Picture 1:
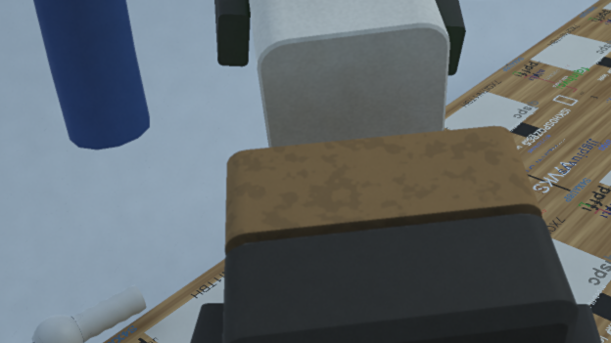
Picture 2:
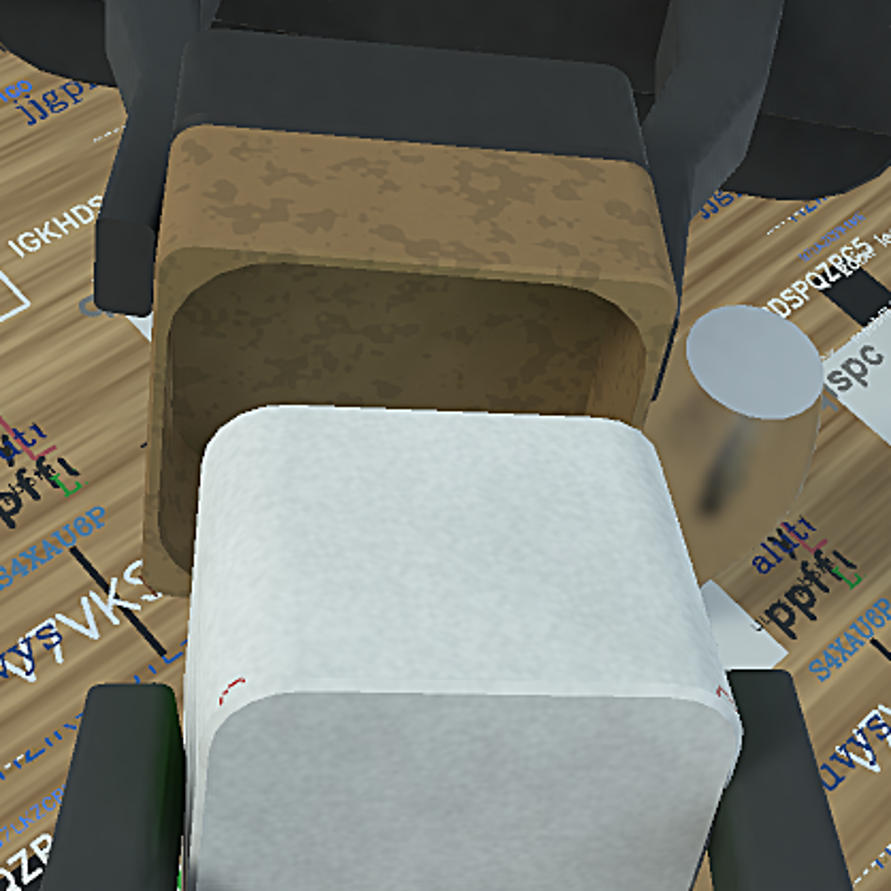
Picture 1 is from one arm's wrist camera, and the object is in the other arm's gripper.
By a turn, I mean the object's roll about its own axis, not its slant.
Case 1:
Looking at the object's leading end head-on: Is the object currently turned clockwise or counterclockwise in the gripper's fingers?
Counterclockwise
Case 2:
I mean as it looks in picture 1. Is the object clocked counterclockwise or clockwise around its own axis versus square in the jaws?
Counterclockwise
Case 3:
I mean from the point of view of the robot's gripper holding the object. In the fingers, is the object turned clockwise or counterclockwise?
Clockwise
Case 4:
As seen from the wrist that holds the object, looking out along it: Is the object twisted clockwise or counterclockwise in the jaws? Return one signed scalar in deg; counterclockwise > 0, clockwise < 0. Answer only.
-9
